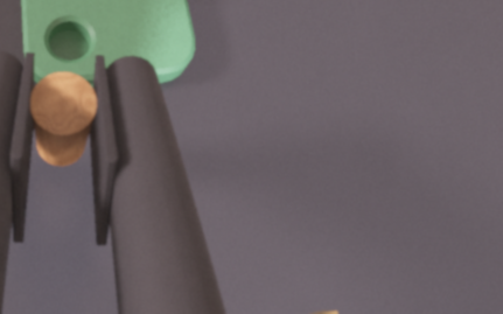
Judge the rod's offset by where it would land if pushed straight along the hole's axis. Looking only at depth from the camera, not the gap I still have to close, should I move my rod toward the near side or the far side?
Toward the far side.

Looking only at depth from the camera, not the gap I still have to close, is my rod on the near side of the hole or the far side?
It's on the near side.
